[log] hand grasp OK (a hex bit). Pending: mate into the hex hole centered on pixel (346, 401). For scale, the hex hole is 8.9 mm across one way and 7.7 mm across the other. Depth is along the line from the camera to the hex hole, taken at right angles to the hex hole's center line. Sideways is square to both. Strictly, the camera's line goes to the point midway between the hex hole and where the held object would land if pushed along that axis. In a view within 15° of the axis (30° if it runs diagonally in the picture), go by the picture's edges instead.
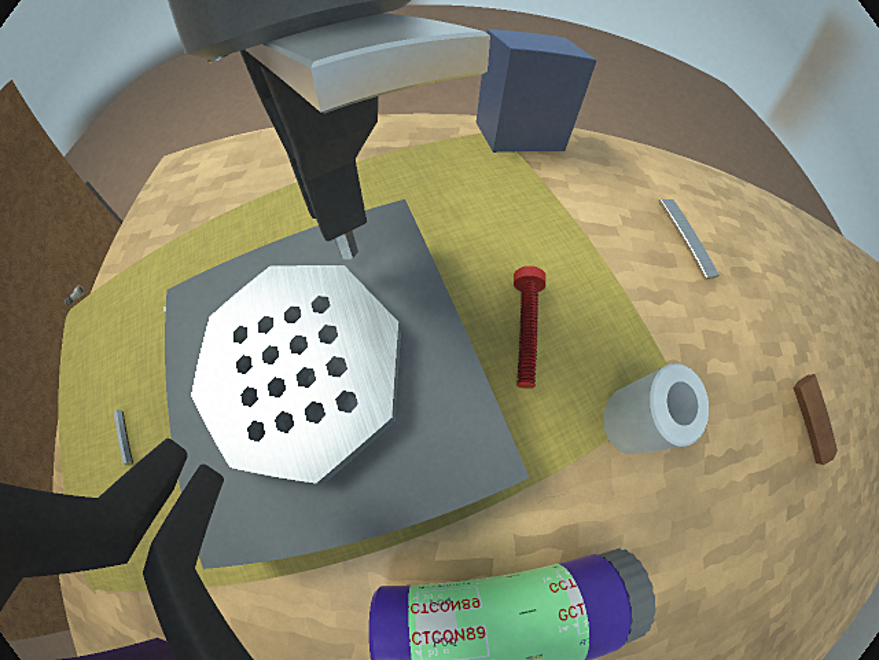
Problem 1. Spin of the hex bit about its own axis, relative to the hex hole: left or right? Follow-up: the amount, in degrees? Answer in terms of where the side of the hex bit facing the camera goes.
12 degrees right
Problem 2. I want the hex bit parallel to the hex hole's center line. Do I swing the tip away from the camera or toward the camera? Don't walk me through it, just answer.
away
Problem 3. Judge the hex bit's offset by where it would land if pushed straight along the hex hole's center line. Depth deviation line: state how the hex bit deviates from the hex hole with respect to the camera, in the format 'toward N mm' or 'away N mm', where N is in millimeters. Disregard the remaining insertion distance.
away 52.3 mm
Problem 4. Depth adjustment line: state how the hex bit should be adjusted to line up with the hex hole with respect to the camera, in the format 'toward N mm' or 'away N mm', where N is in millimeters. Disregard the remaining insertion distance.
toward 52.3 mm
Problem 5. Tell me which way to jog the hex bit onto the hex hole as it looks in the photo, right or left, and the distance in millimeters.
Left, 28.0 millimeters
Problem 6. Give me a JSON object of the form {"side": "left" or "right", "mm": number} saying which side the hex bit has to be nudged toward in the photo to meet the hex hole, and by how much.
{"side": "left", "mm": 28.0}
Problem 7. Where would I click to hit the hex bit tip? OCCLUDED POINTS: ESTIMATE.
(349, 253)
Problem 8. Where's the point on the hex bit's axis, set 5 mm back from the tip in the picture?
(346, 245)
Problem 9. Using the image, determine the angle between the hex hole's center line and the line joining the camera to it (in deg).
18
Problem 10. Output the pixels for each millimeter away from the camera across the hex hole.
2.7
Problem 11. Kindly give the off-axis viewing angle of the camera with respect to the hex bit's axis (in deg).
44
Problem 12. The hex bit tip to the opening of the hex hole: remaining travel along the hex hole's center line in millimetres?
6.3 mm
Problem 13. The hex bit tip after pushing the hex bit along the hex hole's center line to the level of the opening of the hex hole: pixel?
(351, 261)
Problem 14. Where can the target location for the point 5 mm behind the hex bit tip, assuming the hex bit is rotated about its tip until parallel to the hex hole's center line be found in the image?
(346, 246)
